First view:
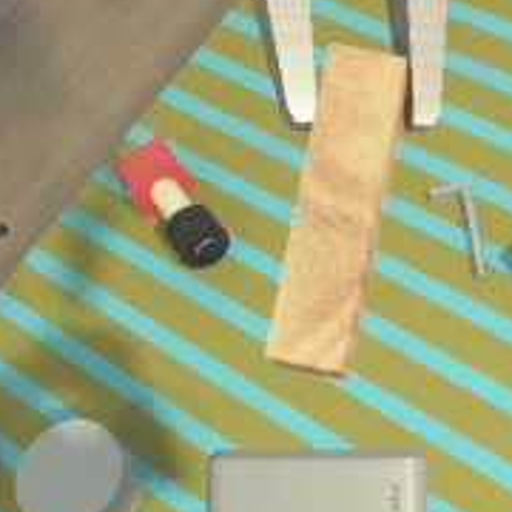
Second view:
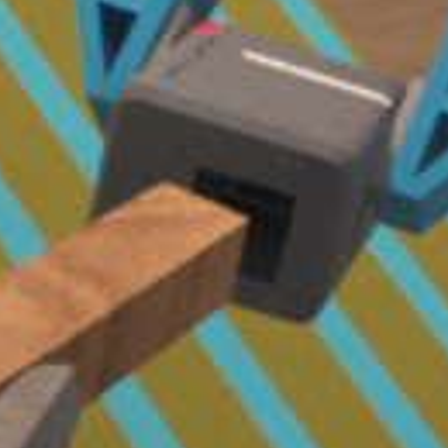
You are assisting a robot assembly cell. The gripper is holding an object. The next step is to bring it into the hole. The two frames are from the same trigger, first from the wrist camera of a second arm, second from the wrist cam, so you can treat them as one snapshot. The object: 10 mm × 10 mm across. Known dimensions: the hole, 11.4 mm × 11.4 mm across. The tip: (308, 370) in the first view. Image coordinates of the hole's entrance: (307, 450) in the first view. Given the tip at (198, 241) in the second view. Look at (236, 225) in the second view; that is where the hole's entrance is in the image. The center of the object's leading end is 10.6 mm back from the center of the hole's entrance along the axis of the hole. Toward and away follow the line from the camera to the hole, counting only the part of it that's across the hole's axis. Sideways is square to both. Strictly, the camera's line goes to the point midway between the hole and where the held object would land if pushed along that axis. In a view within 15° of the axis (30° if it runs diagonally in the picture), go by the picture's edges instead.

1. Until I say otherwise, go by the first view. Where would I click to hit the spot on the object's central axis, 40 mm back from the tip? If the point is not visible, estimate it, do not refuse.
(368, 77)
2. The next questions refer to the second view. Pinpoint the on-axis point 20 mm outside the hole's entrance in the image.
(159, 316)
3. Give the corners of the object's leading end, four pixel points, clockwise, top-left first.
(165, 180), (250, 218), (230, 300), (147, 263)
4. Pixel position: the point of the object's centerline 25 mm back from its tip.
(31, 349)
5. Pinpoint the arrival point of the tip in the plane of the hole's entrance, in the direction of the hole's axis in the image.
(237, 197)
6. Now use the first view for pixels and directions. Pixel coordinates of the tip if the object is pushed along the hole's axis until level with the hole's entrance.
(308, 449)
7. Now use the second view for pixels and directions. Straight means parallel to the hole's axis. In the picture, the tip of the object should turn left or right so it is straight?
left
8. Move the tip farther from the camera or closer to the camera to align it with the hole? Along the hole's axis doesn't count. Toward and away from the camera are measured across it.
farther
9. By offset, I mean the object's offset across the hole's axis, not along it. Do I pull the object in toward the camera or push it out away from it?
Push it out away from the camera, 2.9 mm.
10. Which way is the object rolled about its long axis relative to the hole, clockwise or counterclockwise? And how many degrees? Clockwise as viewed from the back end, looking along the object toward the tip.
counterclockwise, 0.4°
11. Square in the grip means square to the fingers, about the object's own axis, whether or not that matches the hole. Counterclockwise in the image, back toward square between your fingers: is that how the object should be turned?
Yes
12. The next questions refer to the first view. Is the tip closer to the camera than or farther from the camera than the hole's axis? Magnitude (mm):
closer, 3.5 mm
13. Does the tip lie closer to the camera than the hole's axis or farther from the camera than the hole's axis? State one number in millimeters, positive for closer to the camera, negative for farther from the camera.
3.5
